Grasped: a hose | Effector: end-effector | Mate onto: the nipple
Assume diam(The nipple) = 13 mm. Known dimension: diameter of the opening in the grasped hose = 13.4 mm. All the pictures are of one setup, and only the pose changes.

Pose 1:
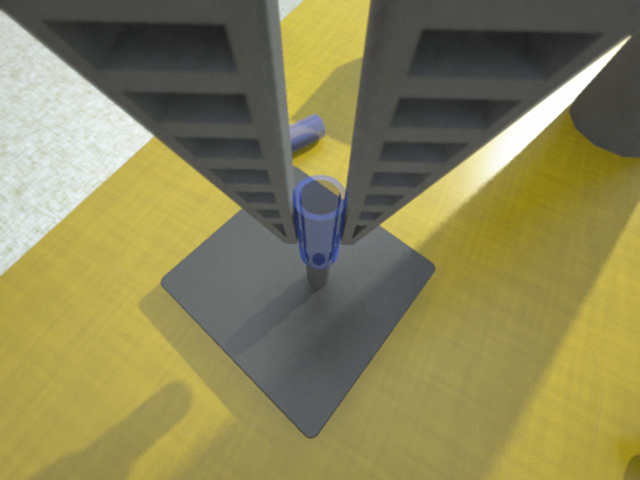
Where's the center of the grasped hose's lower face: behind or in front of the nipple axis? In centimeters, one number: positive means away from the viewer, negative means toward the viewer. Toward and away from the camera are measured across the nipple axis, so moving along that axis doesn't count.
0.00
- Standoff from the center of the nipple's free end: 0.93 cm

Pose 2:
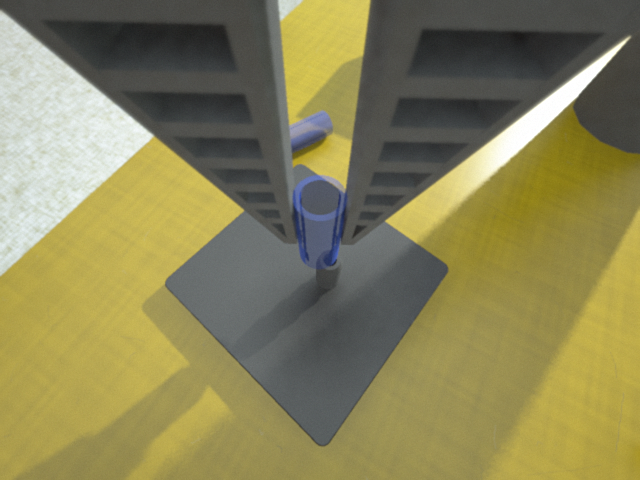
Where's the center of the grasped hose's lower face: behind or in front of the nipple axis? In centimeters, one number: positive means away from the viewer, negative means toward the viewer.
+0.19
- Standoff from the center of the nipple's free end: 0.46 cm

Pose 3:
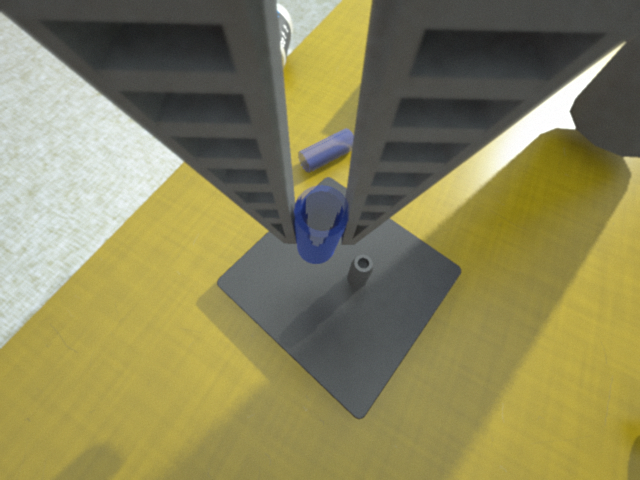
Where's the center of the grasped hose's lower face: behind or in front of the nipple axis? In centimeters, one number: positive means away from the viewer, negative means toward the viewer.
-0.81
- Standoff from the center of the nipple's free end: 2.85 cm

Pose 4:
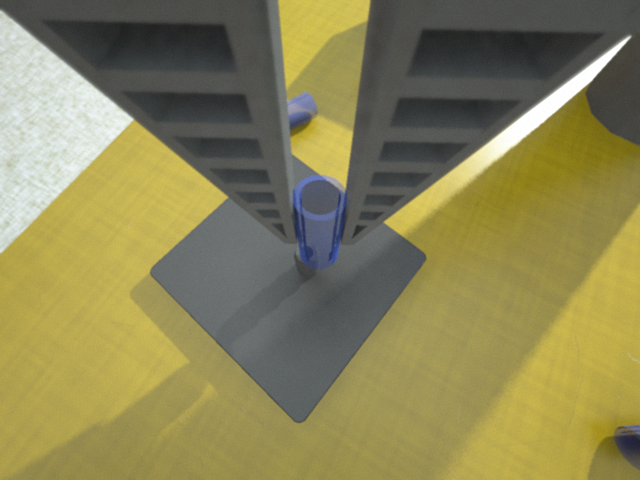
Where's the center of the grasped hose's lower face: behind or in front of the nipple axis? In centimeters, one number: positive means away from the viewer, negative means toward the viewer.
-0.19
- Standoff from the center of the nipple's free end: 0.67 cm
